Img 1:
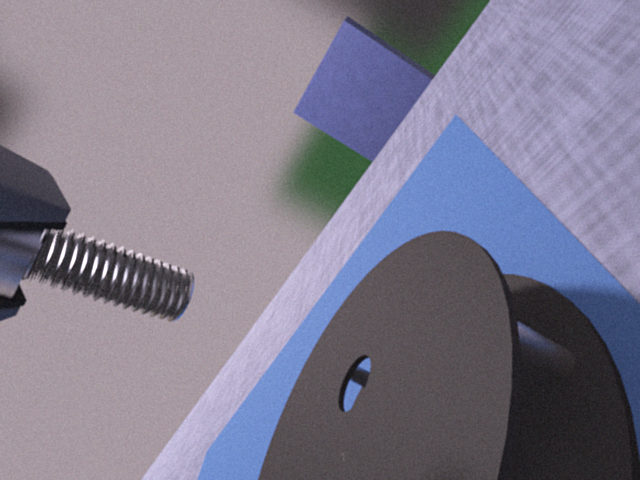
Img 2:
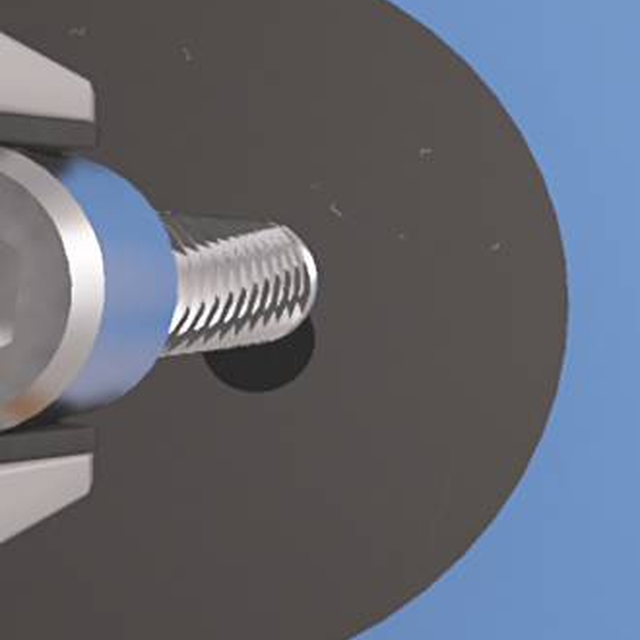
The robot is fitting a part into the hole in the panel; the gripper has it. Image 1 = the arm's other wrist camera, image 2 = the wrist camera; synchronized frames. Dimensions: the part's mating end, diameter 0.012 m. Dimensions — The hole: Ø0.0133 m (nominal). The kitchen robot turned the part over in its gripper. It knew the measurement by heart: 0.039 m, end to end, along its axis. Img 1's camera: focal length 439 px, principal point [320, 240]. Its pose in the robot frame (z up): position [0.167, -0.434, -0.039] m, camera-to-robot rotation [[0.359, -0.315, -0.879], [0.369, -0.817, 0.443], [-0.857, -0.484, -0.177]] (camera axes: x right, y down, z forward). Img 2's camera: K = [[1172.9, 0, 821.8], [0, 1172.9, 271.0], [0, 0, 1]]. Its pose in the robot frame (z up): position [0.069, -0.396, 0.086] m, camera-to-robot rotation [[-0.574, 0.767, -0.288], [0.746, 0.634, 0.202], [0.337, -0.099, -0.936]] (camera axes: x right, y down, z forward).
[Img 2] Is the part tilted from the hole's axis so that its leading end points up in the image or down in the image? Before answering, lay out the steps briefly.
Leading end at [258, 281]
30 mm back along its center line: [38, 286]
If it were straight, that would be at [210, 243]
The difference has a component of 45.9 px down in the image
At about 14.29 px/mm, that's 45.9 / 14.29 = 3.2 mm
Its back end leans asin(3.2 / 30) = 6° that way, so its leading end points up in the image
So: up
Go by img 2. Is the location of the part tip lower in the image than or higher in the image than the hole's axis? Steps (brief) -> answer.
Leading end at [258, 281], hole at [258, 340]
Gap along the axis ≈ 42.1 mm
Pushed straight in, it lands at [295, 311]
Its miss has a component of 29.3 px up in the image
Scale that way ≈ 7.86 px/mm
Offset = 29.3 / 7.86 = 3.7 mm
So: higher
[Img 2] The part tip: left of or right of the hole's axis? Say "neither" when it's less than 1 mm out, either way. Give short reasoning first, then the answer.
Leading end at [258, 281], hole at [258, 340]
Gap along the axis ≈ 42.1 mm
Pushed straight in, it lands at [295, 311]
Its miss has a component of 35.8 px right
Scale that way ≈ 8.62 px/mm
Offset = 35.8 / 8.62 = 4.2 mm
So: right
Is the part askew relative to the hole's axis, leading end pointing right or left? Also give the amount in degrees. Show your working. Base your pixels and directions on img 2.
Leading end at [258, 281]
30 mm back along its center line: [38, 286]
If it were straight, that would be at [210, 243]
The difference has a component of 175.5 px left
At about 16.38 px/mm, that's 175.5 / 16.38 = 10.7 mm
Its back end leans asin(10.7 / 30) = 21° that way, so its leading end points right
So: 21° right
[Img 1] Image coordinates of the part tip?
[182, 296]
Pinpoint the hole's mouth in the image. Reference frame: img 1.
[353, 382]
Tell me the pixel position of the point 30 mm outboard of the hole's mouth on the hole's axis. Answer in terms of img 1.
[234, 322]
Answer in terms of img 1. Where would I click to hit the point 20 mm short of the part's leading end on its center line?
[86, 266]
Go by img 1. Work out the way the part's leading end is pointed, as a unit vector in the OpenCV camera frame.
[0.77, 0.37, 0.53]
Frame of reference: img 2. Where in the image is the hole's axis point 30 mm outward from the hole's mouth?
[225, 327]
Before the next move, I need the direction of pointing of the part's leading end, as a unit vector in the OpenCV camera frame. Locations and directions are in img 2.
[0.02, 0.00, 1.00]
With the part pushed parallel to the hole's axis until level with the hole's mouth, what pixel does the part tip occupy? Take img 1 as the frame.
[345, 379]
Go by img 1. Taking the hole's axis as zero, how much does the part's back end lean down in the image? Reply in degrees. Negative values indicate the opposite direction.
9
